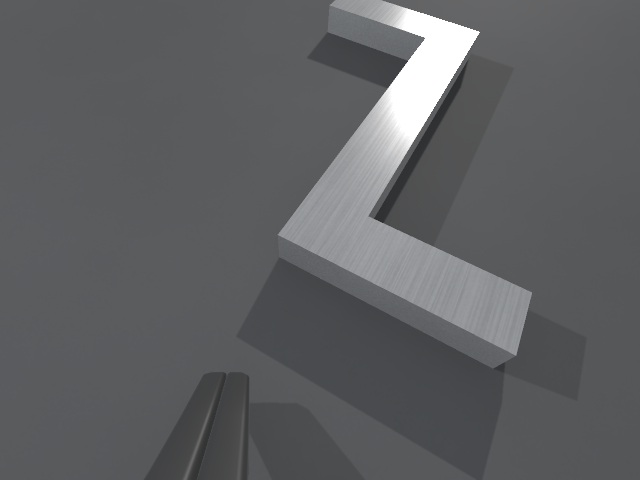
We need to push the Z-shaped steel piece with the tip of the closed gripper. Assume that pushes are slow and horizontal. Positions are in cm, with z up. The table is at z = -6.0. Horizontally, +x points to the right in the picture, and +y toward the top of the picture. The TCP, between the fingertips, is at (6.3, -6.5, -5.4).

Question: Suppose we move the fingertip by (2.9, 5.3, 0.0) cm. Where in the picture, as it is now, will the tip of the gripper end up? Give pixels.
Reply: (346, 199)

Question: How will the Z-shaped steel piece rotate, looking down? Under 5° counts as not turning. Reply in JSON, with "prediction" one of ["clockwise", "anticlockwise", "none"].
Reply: {"prediction": "none"}

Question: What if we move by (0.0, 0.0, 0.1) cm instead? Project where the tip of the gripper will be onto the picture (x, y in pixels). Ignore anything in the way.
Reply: (226, 378)

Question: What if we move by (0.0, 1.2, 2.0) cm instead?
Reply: (219, 293)
